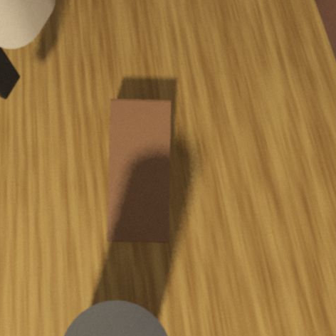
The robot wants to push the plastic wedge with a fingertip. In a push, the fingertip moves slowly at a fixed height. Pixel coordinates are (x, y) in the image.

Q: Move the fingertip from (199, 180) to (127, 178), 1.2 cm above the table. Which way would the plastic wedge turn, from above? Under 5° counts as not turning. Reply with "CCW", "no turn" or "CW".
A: CW
